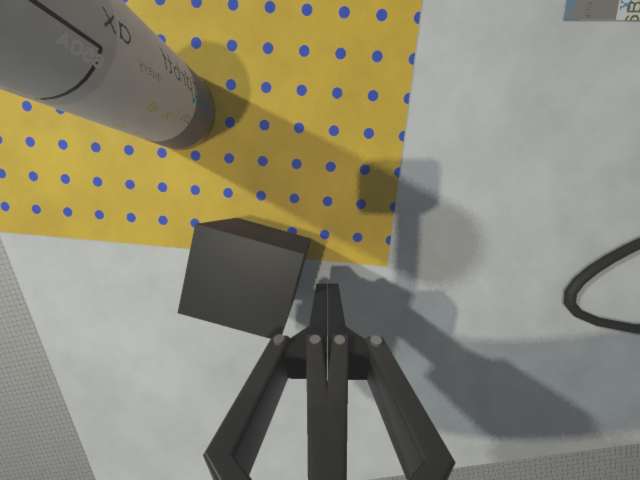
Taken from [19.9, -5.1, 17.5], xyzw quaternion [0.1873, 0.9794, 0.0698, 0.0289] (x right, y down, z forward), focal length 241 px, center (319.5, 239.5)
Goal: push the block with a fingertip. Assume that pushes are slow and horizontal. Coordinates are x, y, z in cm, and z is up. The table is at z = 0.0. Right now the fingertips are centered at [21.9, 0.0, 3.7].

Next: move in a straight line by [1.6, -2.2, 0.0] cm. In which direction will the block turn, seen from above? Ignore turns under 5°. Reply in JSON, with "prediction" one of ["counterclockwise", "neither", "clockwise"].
{"prediction": "counterclockwise"}
